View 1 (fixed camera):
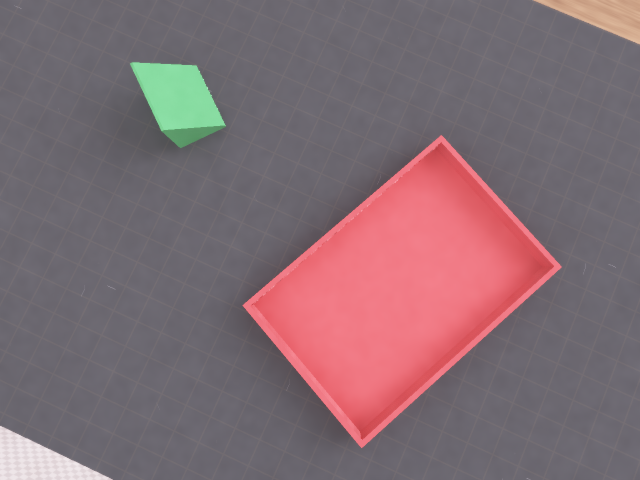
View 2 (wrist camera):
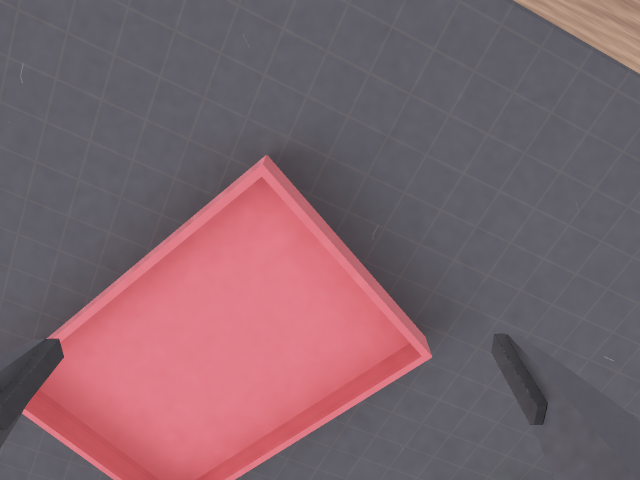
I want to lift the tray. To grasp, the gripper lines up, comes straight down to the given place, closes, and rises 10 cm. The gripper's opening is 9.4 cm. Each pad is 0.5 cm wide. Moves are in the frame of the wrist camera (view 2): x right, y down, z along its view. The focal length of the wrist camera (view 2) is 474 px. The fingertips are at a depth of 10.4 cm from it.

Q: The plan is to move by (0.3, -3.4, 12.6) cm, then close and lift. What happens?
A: A finger hits the tray on the way in.

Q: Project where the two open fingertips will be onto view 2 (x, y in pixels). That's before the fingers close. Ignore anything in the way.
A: (211, 218) and (404, 216)

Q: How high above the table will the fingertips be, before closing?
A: 1.2 cm

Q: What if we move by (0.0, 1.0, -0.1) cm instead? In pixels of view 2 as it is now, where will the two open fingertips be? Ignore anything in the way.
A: (61, 393) and (492, 389)

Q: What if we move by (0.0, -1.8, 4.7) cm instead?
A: (143, 258) and (438, 255)
